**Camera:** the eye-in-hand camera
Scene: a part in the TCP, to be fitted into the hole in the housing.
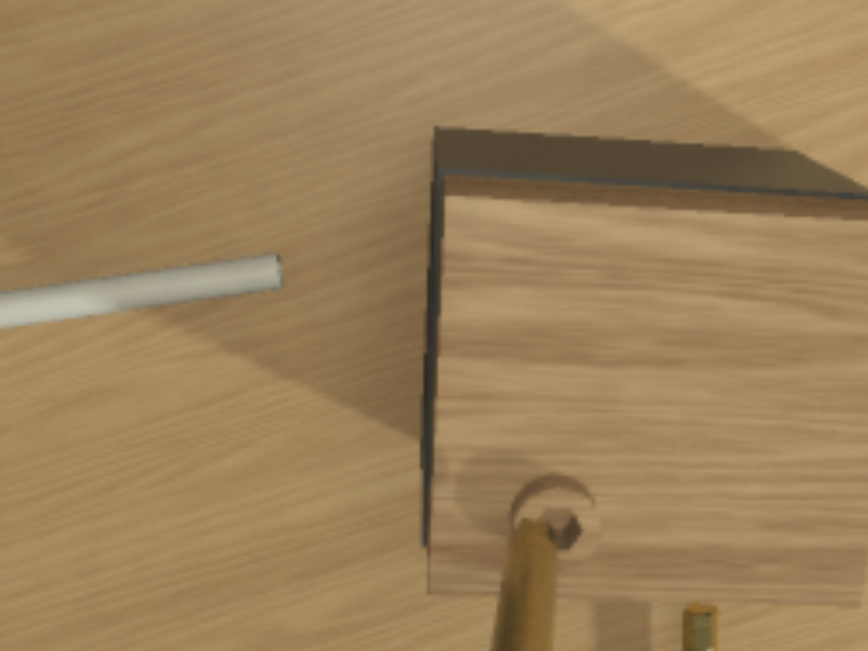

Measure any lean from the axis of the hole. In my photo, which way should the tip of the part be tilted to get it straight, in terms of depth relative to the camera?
Toward the camera

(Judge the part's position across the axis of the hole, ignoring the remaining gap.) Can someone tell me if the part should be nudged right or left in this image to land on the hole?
It should be nudged right.

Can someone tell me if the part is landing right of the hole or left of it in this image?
It's landing left of it.

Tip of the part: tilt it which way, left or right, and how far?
6° to the left

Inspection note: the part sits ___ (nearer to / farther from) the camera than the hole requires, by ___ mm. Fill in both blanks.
Nearer to, 1.0 mm

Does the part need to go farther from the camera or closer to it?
Farther from the camera, by 1.0 mm.

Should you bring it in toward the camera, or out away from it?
Out away from it
